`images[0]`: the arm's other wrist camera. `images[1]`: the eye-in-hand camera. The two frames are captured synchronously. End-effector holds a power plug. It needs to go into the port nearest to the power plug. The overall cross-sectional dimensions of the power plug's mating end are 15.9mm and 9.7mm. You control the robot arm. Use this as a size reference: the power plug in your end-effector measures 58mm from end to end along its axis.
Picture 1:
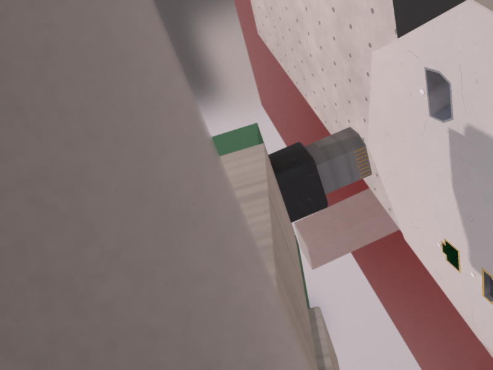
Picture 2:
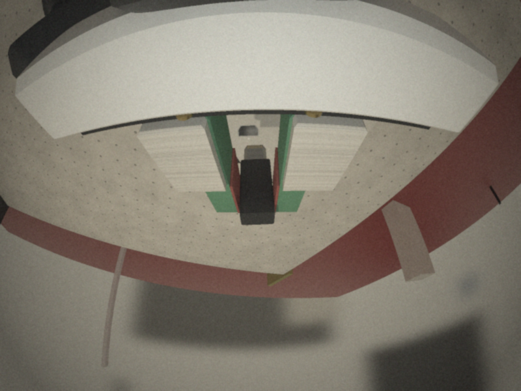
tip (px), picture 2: (255, 149)

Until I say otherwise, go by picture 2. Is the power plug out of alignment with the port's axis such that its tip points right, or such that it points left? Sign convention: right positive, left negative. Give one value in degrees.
0

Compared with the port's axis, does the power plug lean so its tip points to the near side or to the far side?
near side

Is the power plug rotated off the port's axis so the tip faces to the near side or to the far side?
near side
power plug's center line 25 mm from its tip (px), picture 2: (255, 175)
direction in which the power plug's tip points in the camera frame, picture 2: [-0.04, -0.81, 0.58]
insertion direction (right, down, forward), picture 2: [-0.03, -0.78, 0.62]
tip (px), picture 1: (362, 153)
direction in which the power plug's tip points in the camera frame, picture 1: [0.92, -0.39, -0.03]
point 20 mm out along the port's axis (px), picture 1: (382, 123)

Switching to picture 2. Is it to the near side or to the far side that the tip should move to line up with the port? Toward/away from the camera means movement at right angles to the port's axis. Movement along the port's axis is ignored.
far side
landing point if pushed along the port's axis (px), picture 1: (446, 114)
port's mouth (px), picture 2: (248, 130)
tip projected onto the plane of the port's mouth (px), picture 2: (254, 127)
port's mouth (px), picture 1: (439, 97)
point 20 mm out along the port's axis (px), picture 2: (247, 144)
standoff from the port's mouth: 29.7 mm
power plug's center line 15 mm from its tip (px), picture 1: (318, 172)
